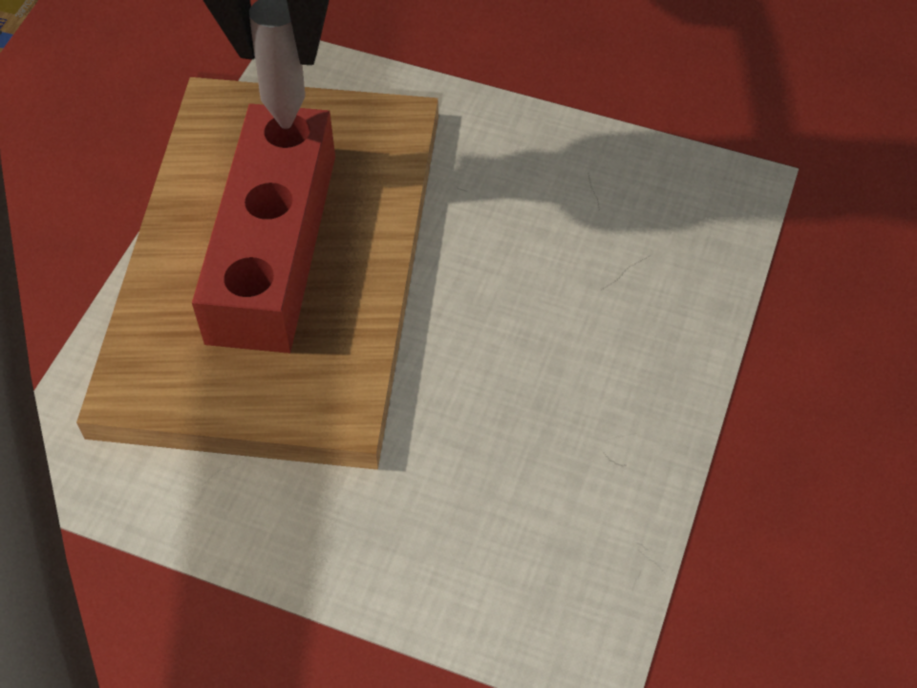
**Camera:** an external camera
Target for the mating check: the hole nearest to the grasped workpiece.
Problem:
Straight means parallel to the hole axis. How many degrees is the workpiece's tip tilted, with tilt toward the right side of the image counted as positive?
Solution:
-2.2°

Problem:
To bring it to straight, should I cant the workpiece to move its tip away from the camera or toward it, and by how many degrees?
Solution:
Tip away from the camera, 2.7°

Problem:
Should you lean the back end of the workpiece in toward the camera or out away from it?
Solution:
toward
